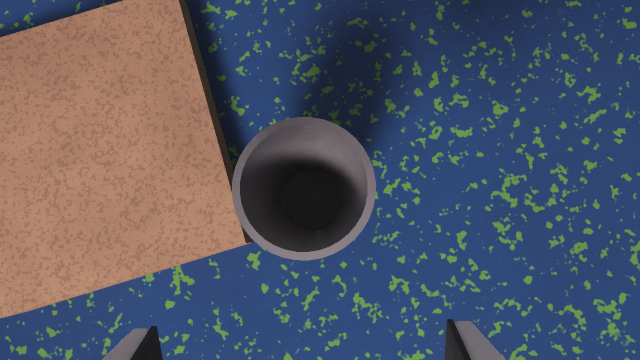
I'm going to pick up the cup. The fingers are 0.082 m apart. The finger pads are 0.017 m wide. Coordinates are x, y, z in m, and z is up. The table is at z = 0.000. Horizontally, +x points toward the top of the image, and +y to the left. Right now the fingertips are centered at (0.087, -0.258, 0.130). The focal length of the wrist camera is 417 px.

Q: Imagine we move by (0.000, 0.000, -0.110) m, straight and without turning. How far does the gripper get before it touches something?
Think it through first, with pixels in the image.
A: Path of the gripper's tip: (302, 346) to (316, 292)
Height above the table: 0.130 m to 0.020 m
Nothing is in the way.
Answer: All the way

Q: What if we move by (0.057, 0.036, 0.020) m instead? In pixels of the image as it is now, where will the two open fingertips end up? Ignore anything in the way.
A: (7, 144) and (316, 133)

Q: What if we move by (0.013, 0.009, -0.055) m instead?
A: (195, 282) and (388, 277)
